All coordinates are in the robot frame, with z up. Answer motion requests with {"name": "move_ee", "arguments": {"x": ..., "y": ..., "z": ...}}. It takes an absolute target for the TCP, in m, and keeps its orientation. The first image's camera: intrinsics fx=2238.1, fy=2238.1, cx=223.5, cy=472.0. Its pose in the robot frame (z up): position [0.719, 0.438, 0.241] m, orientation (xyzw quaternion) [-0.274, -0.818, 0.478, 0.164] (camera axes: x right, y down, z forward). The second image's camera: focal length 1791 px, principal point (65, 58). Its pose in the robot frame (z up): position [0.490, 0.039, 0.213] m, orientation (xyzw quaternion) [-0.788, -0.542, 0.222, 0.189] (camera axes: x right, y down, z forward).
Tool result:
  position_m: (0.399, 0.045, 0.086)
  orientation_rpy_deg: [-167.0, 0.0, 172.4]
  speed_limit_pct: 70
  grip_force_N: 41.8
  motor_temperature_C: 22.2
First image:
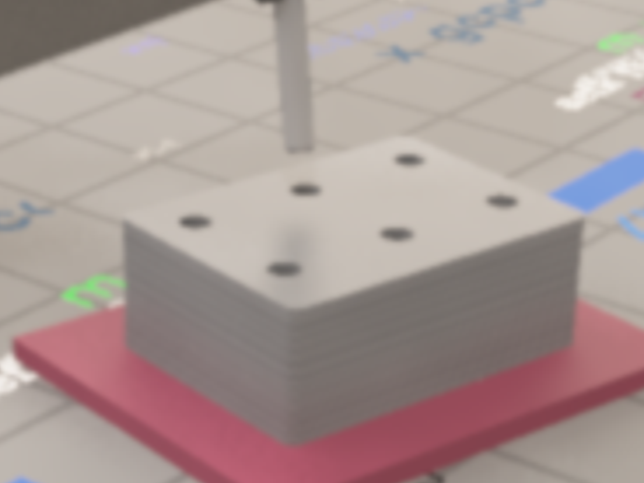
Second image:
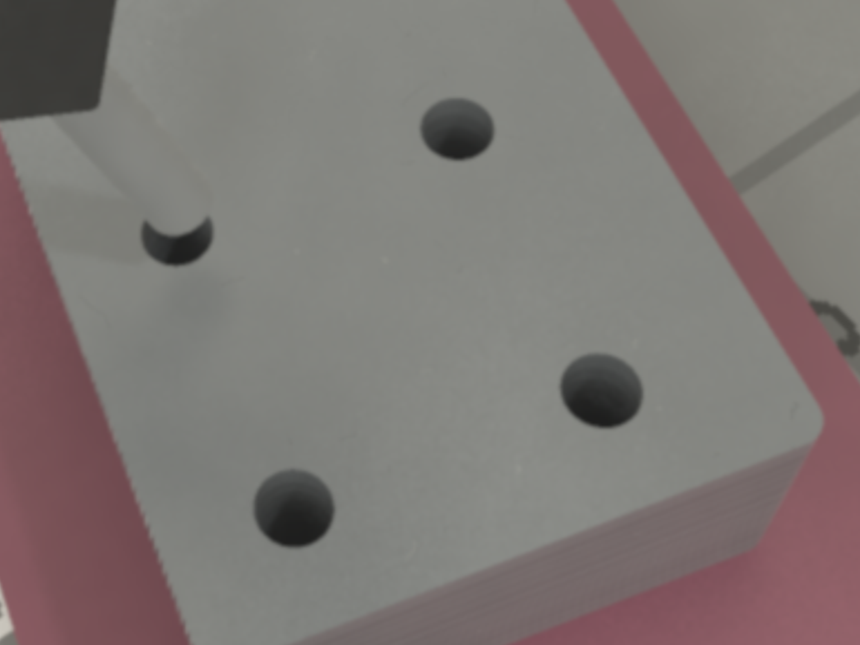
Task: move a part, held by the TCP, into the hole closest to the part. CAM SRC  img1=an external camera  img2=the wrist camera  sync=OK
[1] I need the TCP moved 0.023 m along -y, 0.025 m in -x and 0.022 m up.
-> {"name": "move_ee", "arguments": {"x": 0.374, "y": 0.022, "z": 0.108}}
